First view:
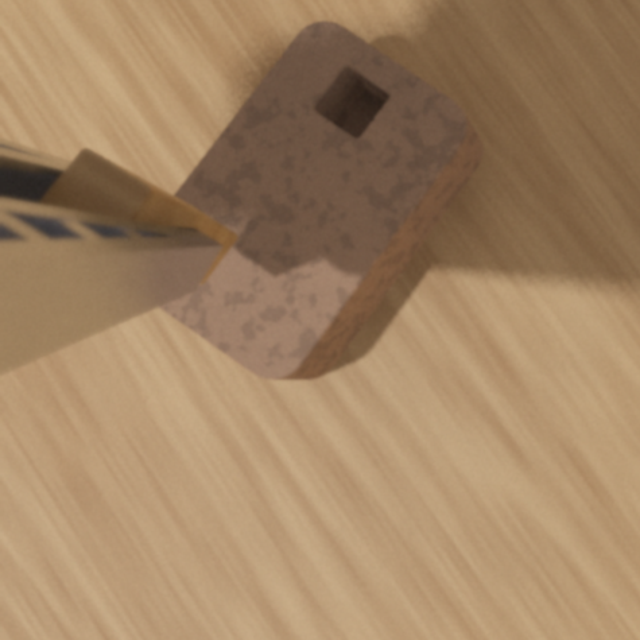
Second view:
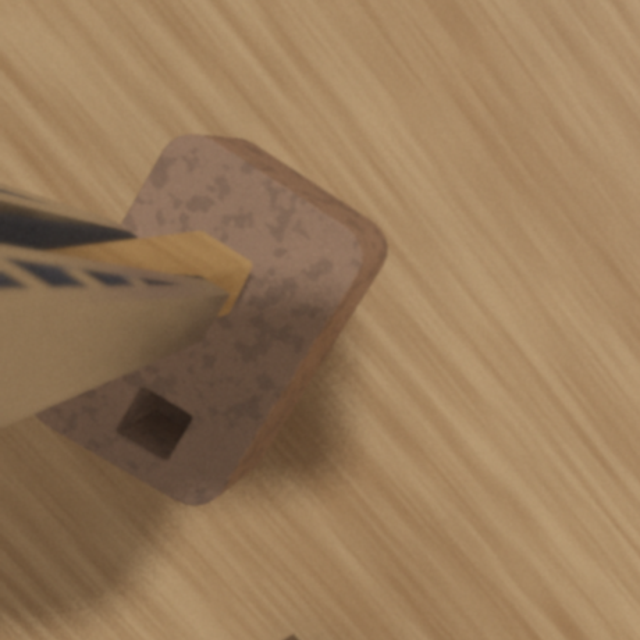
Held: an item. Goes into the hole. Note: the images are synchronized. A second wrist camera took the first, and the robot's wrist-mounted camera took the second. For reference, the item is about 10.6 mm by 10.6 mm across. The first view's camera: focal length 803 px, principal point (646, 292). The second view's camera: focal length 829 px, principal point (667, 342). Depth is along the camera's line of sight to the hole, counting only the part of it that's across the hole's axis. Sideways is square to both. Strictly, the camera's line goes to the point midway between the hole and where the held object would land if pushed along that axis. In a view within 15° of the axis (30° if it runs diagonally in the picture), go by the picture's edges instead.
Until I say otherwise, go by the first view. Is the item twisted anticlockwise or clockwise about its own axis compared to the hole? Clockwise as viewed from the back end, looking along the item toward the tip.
Anticlockwise

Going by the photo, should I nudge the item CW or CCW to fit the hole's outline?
Nudge it 2° CW.

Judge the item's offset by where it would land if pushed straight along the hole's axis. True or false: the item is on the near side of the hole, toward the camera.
False

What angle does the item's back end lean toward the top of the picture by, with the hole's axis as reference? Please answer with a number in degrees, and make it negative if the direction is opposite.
4

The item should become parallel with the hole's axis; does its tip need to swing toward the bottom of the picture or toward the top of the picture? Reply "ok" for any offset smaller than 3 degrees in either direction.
Up

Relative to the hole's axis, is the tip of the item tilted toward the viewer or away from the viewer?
Away
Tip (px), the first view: (194, 244)
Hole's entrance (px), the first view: (351, 101)
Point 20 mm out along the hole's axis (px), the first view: (309, 60)
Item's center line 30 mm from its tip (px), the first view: (101, 202)
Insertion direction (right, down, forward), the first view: [-0.02, 0.11, 0.99]
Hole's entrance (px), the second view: (153, 424)
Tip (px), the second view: (213, 272)
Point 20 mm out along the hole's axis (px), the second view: (84, 460)
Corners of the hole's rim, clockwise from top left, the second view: (140, 385), (193, 417), (165, 462), (113, 432)
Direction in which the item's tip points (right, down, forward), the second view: [0.08, -0.21, 0.97]
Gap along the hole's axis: 13.6 mm
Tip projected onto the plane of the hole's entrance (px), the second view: (250, 264)
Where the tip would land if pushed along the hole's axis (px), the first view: (233, 257)

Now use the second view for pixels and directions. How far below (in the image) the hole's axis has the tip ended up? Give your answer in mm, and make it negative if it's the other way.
-20.6

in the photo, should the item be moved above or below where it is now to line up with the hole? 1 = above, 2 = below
2
